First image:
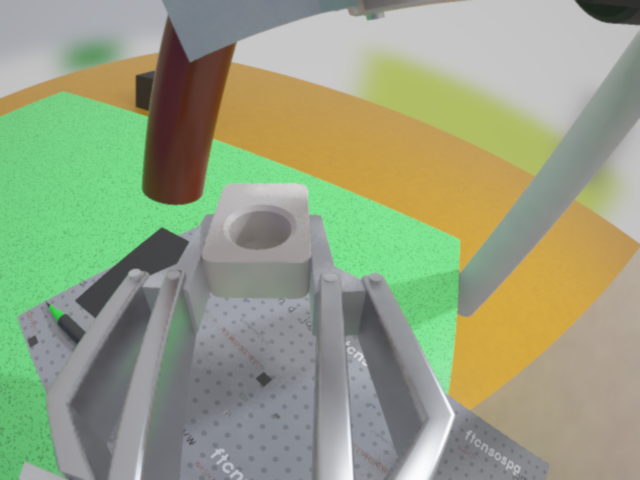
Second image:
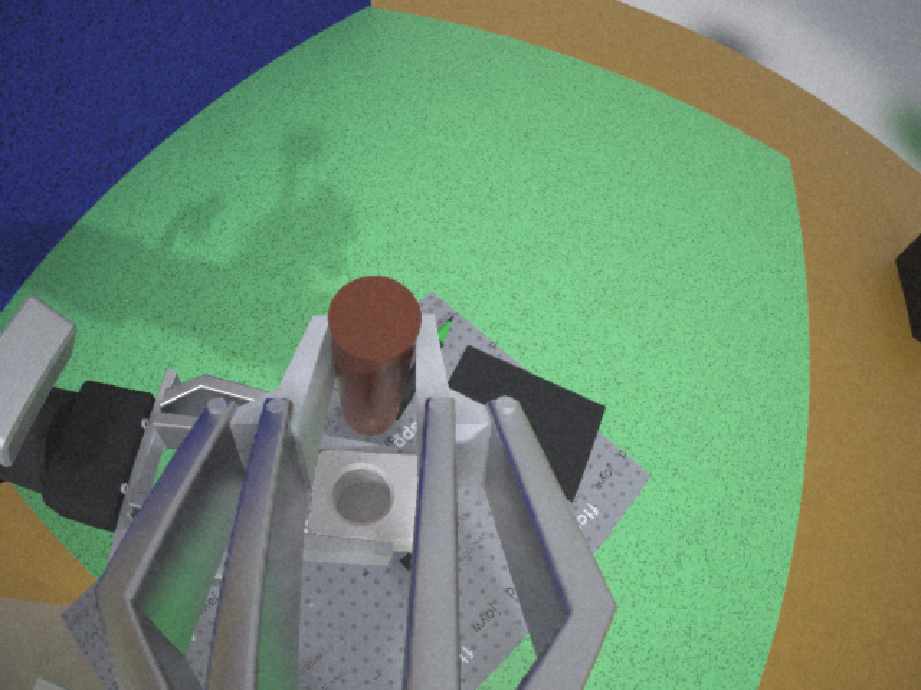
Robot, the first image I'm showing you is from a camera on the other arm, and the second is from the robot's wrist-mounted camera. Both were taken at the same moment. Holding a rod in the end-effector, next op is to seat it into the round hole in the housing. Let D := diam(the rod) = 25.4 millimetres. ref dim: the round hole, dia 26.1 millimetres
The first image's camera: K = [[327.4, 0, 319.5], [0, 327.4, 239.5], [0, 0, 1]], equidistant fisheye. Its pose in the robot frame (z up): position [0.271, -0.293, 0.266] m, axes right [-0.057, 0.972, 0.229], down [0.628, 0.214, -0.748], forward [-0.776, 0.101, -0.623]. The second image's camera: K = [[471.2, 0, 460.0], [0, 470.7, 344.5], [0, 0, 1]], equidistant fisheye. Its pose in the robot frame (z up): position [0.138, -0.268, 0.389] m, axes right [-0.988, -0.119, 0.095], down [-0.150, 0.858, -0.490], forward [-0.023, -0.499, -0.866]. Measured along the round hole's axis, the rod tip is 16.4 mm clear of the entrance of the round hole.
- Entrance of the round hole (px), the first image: (259, 225)
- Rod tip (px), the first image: (172, 188)
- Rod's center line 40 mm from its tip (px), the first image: (188, 89)
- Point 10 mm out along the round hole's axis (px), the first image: (258, 204)
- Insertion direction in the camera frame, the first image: [-0.06, 0.77, 0.64]
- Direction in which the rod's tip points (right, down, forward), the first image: [-0.32, 0.79, 0.52]
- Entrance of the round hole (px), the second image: (360, 493)
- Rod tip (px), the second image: (369, 407)
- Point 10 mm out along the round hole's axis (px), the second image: (358, 485)
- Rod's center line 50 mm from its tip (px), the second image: (371, 368)
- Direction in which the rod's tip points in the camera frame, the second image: [-0.19, 0.39, 0.90]
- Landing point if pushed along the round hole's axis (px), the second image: (371, 425)
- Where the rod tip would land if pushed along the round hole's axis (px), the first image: (179, 221)
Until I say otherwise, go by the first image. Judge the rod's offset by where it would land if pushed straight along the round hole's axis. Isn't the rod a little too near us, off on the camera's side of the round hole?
No
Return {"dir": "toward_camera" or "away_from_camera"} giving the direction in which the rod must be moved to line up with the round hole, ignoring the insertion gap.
{"dir": "toward_camera"}
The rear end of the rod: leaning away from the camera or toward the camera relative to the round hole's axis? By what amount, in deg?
Away, 0.8°
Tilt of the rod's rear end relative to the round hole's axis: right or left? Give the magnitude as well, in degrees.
Right, 16.1°
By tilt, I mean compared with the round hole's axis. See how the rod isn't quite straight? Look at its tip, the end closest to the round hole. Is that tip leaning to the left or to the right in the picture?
Left
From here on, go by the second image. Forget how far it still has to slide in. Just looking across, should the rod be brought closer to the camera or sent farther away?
closer
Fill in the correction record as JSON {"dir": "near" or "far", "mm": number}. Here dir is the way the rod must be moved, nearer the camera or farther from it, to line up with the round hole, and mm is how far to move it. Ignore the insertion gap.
{"dir": "near", "mm": 33.5}
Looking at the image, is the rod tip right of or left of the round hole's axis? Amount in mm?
Right, 10.0 mm
